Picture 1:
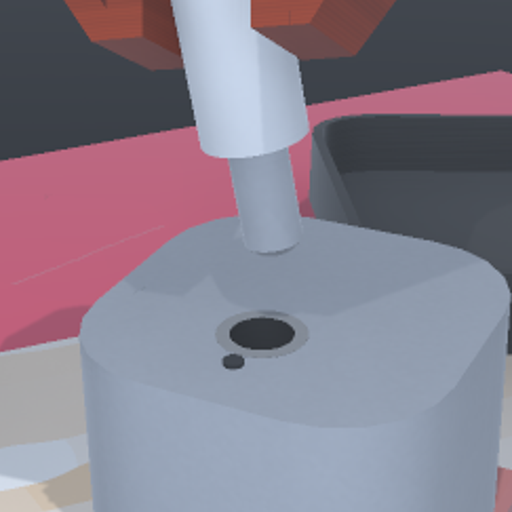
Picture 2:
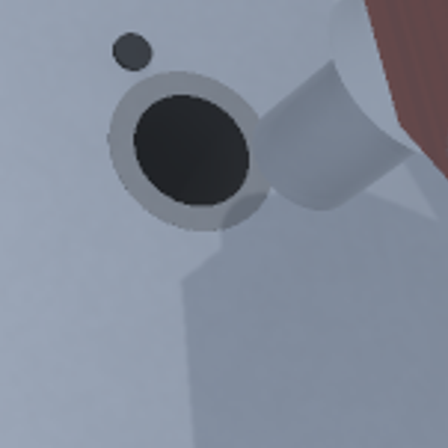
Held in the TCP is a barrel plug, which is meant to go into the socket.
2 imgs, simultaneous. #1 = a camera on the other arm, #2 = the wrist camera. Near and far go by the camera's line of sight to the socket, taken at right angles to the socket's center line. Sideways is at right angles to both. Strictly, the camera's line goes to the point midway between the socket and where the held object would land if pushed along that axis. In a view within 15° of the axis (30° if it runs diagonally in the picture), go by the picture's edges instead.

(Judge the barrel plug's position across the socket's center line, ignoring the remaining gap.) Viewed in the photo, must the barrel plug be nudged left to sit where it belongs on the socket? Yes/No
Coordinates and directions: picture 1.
Yes

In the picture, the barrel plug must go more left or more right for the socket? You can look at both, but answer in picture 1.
More left

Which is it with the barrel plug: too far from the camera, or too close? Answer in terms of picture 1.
Too far from the camera, 3.5 mm.

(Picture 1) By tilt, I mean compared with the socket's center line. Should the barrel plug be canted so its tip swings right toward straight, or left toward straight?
Left

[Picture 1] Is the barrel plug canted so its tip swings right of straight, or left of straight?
Right

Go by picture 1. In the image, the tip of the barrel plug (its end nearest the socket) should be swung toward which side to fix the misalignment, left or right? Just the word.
left

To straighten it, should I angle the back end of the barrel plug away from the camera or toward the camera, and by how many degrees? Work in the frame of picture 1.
Toward the camera, 2 degrees
